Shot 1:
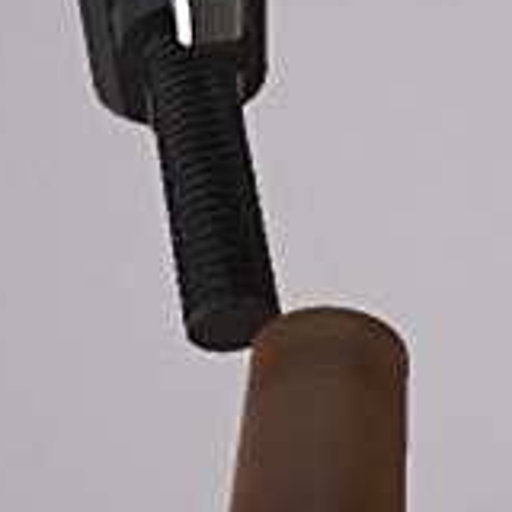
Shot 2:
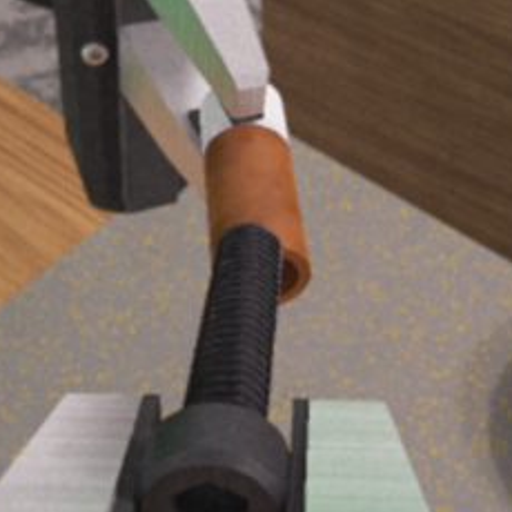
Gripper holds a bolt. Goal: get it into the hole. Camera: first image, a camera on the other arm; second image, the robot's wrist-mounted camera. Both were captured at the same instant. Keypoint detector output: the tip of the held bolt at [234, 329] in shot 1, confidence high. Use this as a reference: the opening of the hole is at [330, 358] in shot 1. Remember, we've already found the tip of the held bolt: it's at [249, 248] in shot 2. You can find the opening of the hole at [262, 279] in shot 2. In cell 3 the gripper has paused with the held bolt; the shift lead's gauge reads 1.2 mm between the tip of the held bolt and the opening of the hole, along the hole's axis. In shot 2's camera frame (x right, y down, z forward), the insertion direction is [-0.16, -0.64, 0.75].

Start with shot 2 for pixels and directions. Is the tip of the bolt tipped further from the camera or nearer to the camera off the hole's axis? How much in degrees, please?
16° further
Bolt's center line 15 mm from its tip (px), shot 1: [209, 180]
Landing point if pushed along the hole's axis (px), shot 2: [249, 240]
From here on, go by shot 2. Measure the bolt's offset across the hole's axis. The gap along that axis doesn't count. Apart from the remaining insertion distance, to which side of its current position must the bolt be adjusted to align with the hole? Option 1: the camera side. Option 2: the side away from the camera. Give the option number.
2
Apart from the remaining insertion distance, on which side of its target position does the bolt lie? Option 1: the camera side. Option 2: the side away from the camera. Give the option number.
1
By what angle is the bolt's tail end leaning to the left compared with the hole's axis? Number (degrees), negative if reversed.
9
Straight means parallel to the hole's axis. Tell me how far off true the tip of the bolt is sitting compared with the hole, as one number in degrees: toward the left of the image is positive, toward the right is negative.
-9°
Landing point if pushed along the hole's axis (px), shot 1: [232, 340]
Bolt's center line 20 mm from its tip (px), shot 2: [231, 369]
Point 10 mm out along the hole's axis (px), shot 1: [337, 267]
